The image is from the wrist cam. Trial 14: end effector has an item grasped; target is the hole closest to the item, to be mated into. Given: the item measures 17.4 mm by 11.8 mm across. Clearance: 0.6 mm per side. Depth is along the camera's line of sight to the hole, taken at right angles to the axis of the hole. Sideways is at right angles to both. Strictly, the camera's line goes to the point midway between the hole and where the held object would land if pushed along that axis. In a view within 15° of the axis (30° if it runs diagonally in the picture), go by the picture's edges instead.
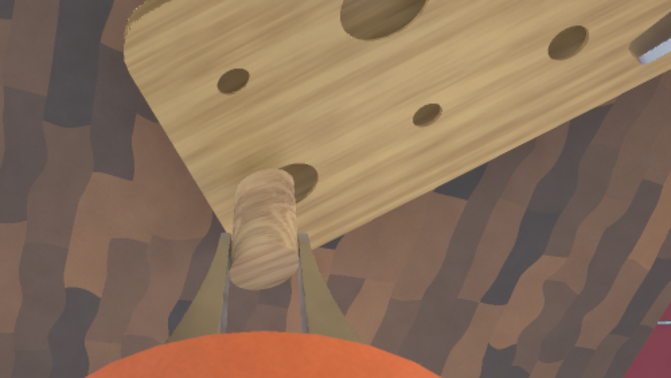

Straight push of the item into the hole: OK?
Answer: Not yet. Swing the item's tail end 10° to the right, pivoting on its leading end. Twist it 2° anticlockwise, as seen from its tail end. Shift the item 7 mm to the right and 4 mm away from the viewer. Then slide it straight in.
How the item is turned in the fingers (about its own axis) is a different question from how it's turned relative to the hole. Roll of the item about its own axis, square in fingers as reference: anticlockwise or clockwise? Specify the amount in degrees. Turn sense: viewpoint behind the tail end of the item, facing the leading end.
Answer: 24° anticlockwise
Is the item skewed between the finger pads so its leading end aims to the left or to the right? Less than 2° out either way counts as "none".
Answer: none
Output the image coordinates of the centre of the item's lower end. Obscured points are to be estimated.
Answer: [264, 188]
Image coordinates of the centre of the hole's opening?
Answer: [288, 186]
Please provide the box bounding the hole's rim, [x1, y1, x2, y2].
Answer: [259, 163, 317, 208]
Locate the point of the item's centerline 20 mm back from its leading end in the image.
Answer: [264, 225]
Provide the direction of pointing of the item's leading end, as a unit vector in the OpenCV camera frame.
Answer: [-0.02, -0.50, 0.87]
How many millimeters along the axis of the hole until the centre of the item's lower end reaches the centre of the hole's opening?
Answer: 2 mm
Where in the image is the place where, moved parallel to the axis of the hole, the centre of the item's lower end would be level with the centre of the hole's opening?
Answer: [263, 184]
